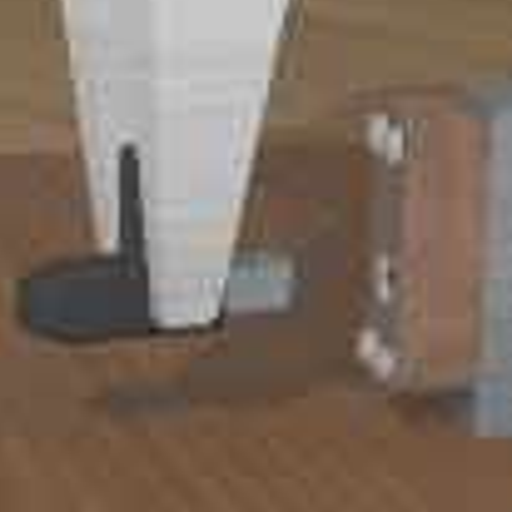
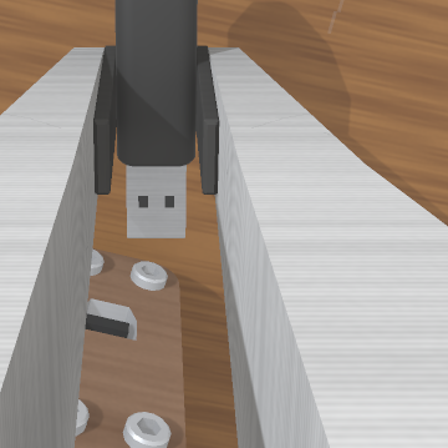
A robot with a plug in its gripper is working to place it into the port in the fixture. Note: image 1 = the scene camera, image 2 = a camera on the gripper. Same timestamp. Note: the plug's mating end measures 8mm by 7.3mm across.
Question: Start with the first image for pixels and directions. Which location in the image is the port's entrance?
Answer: (384, 280)
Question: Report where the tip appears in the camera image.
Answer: (281, 280)
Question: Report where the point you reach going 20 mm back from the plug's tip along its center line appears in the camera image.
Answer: (167, 291)
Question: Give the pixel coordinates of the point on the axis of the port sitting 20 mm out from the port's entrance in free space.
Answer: (260, 284)
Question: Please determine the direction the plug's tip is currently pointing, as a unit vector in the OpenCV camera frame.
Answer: [0.95, -0.11, 0.29]
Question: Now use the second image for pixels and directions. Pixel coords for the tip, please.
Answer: (156, 225)
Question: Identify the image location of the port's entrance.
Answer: (108, 318)
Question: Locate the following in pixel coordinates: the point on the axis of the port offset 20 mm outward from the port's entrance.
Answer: (143, 197)
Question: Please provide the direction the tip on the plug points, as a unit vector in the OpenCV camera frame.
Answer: [0.00, 0.95, 0.32]
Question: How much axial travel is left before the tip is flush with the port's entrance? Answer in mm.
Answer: 16 mm
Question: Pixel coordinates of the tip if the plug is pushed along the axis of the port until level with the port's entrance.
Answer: (127, 321)
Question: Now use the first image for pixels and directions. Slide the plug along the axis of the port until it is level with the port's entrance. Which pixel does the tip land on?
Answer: (380, 278)
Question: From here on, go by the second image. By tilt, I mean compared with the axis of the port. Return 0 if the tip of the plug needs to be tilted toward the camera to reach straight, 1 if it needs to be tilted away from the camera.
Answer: 0
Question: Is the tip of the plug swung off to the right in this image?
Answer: Yes.
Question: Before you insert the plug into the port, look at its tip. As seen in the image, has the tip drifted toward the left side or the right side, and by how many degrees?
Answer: The right side, 15 degrees
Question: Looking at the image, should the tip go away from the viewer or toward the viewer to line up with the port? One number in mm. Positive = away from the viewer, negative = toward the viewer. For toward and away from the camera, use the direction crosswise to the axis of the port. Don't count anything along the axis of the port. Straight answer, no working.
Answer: -1
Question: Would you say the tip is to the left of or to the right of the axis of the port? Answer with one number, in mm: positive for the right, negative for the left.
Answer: 3
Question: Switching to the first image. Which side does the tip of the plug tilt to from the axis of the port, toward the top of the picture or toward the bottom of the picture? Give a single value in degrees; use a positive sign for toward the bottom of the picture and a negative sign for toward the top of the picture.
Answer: -3
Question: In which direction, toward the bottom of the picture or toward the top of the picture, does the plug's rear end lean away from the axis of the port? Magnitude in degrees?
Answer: 3° down
